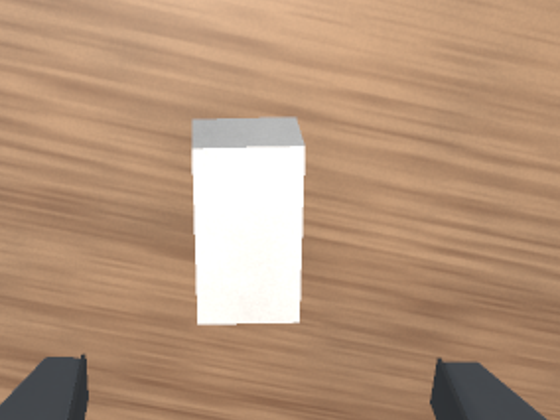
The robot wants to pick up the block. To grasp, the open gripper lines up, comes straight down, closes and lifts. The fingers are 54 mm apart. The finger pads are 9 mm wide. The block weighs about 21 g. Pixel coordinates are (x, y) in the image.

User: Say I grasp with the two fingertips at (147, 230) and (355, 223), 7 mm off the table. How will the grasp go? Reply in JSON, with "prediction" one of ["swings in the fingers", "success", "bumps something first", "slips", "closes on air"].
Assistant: {"prediction": "success"}
